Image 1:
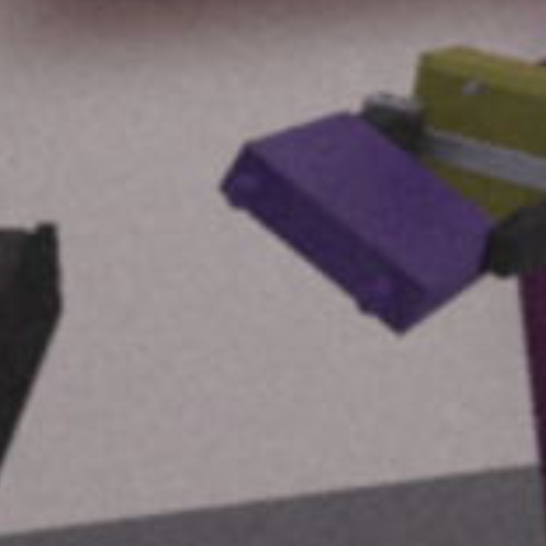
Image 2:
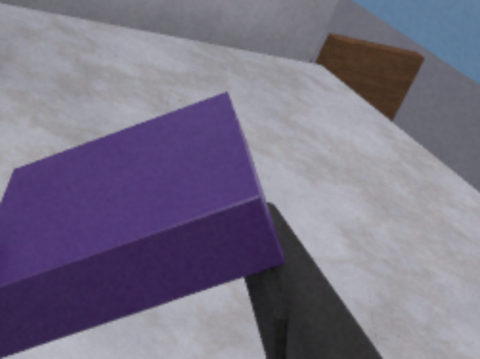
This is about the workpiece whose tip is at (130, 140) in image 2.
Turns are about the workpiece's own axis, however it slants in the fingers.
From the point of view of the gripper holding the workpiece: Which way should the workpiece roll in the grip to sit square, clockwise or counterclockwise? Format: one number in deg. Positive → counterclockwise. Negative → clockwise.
-22

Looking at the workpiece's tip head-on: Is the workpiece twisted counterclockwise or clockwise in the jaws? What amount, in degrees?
22° clockwise

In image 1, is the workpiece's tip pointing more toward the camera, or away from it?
toward

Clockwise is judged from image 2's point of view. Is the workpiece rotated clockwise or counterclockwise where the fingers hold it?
counterclockwise

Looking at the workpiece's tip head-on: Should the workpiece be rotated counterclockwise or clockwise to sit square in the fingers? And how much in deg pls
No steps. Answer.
22° counterclockwise
